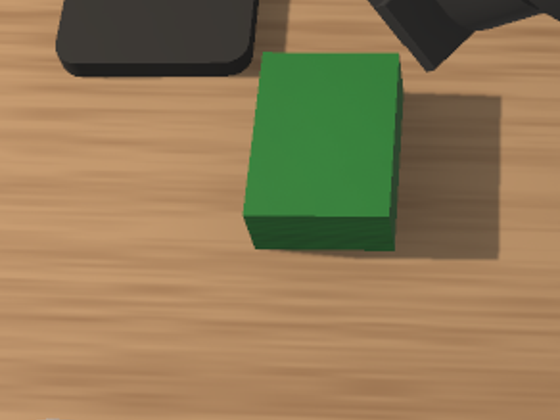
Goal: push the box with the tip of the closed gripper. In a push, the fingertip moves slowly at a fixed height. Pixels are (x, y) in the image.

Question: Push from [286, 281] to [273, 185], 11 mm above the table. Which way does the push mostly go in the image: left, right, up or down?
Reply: up

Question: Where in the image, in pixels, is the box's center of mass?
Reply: [327, 150]

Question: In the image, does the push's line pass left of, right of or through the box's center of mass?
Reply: Left of it

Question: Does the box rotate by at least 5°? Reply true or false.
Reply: true
